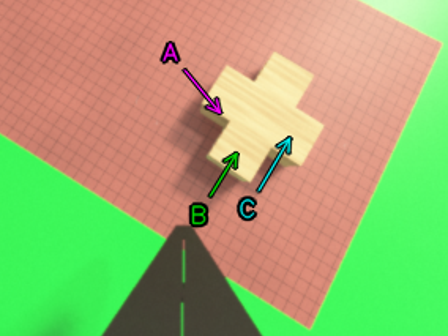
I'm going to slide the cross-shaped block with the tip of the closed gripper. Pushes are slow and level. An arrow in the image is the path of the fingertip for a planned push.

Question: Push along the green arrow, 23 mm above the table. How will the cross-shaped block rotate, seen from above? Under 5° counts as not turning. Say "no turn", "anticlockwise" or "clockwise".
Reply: no turn
